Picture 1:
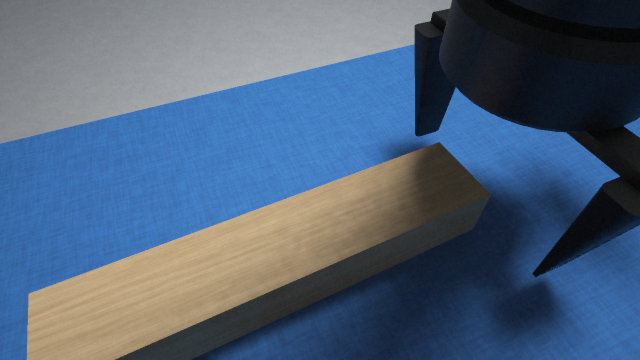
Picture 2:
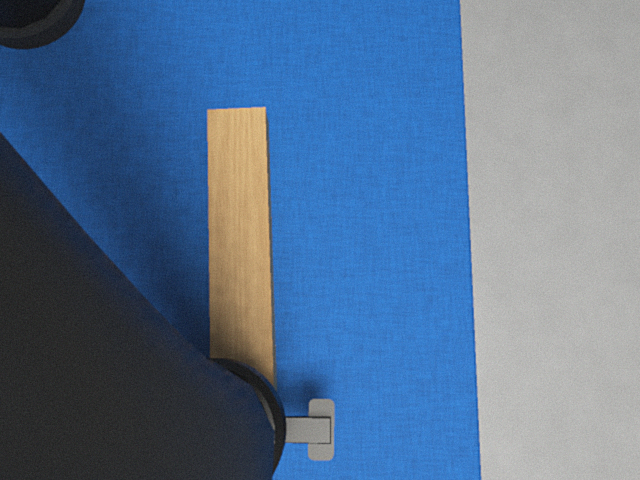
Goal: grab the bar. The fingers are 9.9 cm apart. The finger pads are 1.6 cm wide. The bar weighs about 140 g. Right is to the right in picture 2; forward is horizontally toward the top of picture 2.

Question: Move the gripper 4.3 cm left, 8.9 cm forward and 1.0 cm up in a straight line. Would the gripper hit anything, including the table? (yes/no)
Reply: yes
